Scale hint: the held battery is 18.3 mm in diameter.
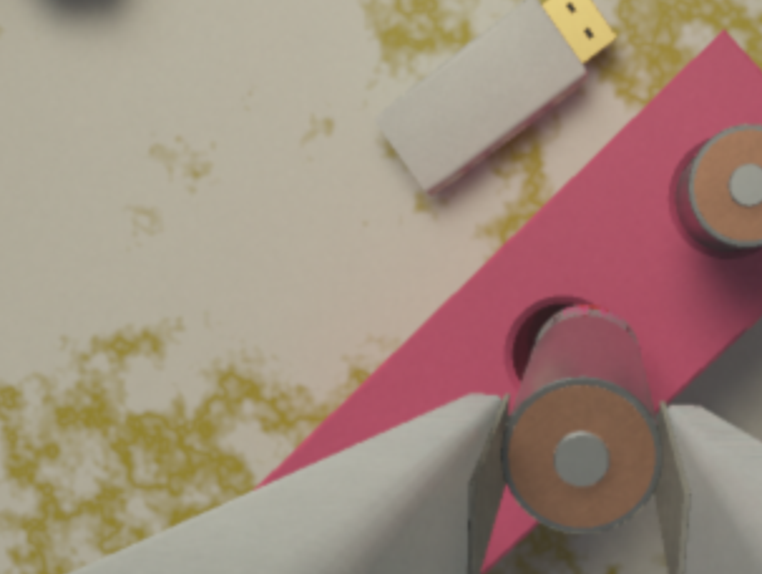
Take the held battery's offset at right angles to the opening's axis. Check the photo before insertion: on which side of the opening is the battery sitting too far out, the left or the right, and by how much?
The right, 4.4 mm
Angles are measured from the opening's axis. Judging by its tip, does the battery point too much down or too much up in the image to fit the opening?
up
